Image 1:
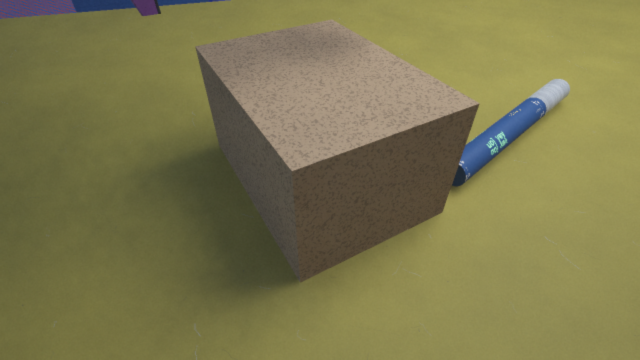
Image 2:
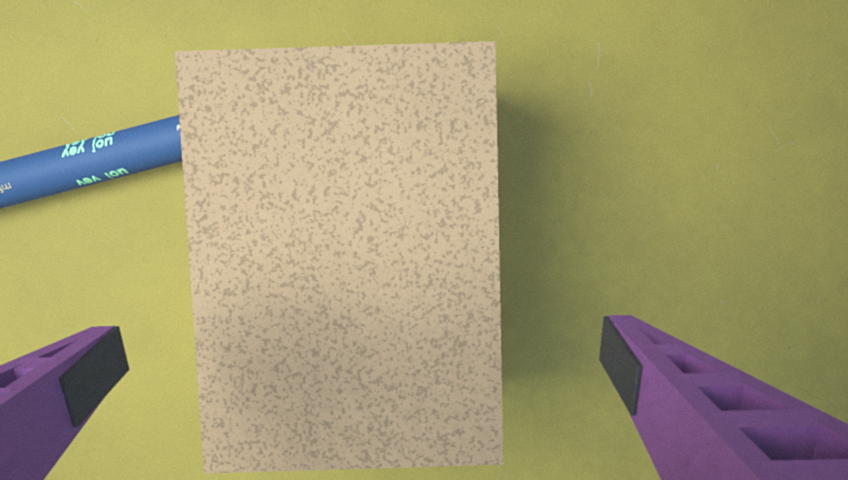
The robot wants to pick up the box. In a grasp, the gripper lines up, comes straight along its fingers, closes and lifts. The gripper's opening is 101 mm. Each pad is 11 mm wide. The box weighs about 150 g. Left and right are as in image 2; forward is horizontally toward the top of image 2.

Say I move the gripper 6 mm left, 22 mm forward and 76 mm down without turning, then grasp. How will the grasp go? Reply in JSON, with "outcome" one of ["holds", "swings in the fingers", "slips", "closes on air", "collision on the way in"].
{"outcome": "holds"}

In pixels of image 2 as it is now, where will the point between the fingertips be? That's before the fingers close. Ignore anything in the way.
(370, 219)
